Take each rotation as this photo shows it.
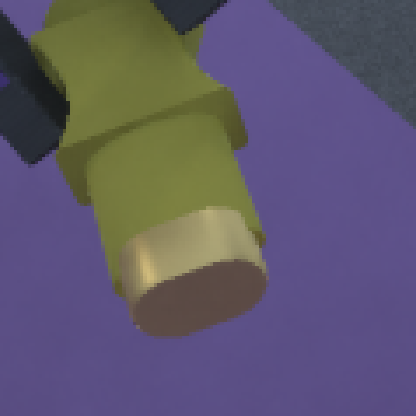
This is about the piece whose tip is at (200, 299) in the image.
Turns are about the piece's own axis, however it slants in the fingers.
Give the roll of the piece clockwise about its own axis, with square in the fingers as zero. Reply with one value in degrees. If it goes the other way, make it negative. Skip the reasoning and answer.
26
